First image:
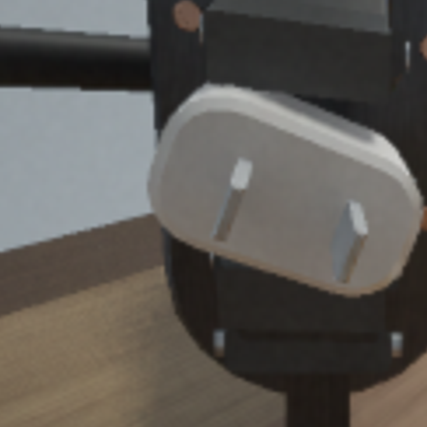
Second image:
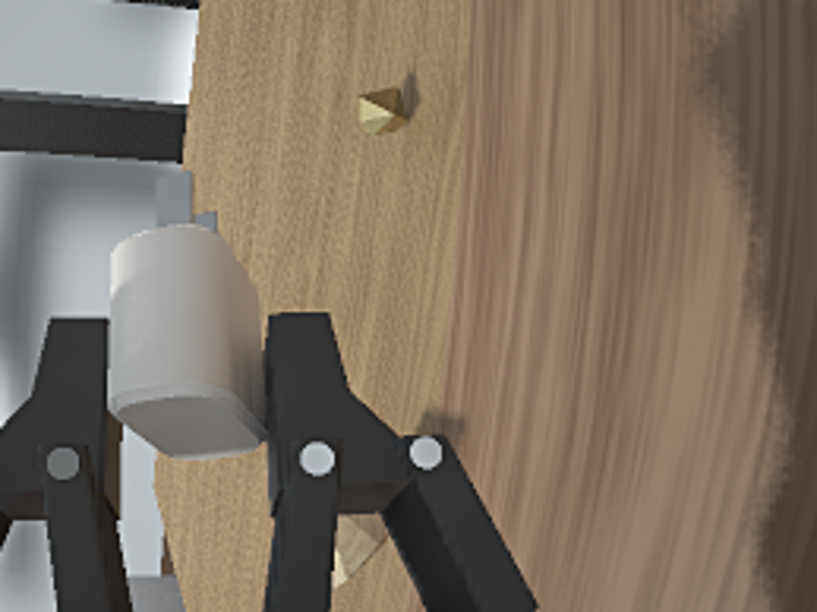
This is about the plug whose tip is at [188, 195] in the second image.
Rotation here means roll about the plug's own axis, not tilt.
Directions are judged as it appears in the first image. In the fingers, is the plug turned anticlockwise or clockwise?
Clockwise
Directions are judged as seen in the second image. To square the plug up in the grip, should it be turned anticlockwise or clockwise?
Clockwise
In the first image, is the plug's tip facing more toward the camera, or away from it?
Toward
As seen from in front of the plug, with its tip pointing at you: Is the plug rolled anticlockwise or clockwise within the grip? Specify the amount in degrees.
Clockwise, 19.3°
